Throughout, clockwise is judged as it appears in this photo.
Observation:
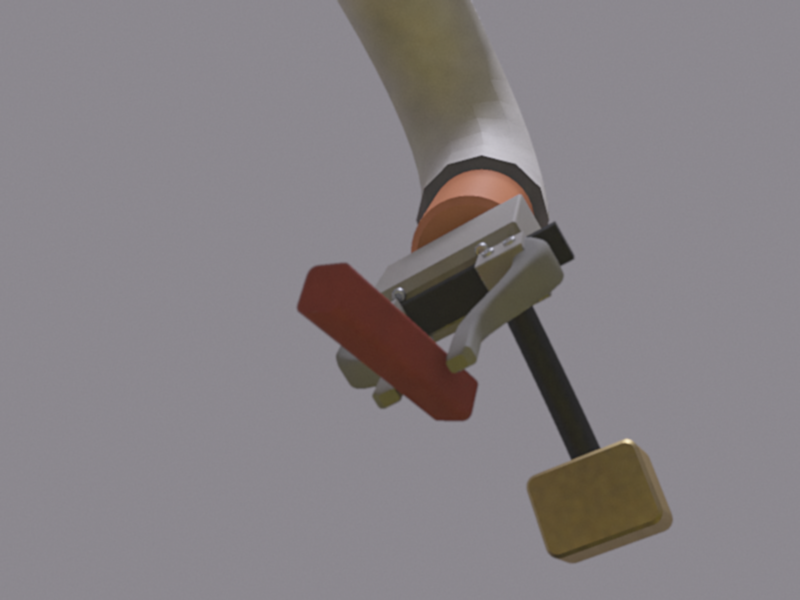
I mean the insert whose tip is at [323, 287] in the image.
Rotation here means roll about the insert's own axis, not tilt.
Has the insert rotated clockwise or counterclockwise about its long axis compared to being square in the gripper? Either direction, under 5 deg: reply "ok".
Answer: clockwise
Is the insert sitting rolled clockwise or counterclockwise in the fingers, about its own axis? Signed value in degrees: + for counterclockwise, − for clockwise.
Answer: -28
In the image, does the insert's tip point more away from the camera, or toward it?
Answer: toward
